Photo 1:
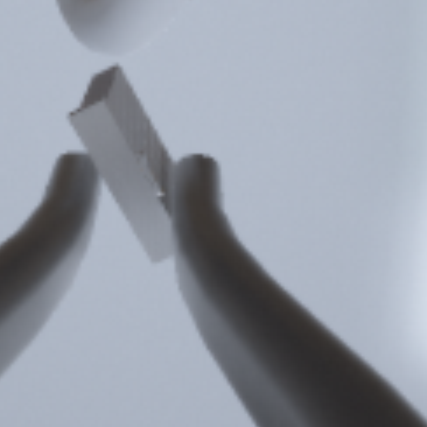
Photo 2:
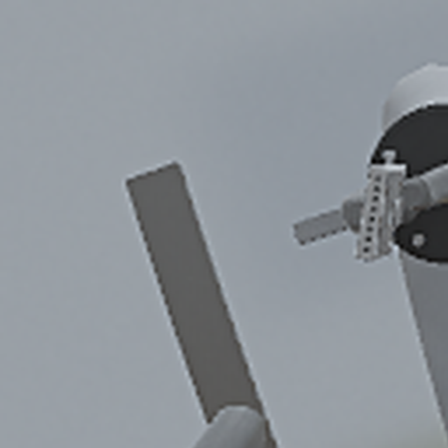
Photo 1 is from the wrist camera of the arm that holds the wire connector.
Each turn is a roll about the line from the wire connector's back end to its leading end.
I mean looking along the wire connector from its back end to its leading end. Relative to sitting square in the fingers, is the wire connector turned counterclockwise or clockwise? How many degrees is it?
counterclockwise, 29°
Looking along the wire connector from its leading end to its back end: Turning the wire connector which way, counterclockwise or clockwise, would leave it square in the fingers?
counterclockwise
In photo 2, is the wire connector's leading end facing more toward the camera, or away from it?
toward
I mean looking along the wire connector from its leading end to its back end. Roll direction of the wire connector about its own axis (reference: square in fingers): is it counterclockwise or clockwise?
clockwise
